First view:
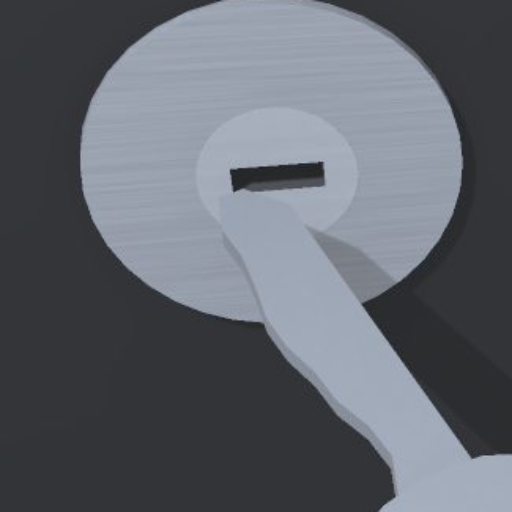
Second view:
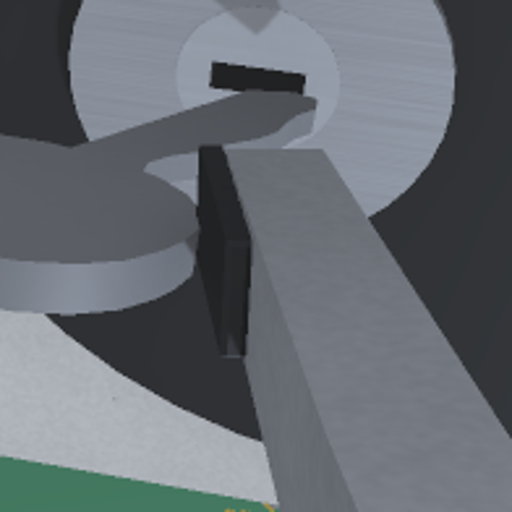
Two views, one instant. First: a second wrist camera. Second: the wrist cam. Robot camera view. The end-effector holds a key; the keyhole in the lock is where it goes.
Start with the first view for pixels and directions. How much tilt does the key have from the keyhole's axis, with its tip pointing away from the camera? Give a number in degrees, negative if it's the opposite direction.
-16
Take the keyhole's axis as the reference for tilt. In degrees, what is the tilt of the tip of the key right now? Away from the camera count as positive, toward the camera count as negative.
-16°
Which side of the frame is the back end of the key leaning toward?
Right
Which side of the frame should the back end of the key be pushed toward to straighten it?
Left
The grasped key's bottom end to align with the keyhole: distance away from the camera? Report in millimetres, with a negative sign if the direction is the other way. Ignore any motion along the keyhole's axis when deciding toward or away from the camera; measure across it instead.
0
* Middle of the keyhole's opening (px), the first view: (278,177)
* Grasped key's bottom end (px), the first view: (231,201)
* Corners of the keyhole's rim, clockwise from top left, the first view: (229,168), (323,161), (325,186), (233,193)
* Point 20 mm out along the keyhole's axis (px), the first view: (302,332)
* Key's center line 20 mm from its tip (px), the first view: (359,384)
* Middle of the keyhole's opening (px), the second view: (257,80)
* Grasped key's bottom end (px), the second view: (303,107)
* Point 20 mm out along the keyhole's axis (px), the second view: (226,214)
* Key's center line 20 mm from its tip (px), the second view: (178,152)
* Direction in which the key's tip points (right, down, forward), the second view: [0.56, -0.20, 0.80]
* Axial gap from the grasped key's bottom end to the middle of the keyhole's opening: 3 mm
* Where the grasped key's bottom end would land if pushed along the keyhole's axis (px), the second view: (306,89)
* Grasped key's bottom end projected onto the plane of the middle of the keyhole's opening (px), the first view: (228,180)
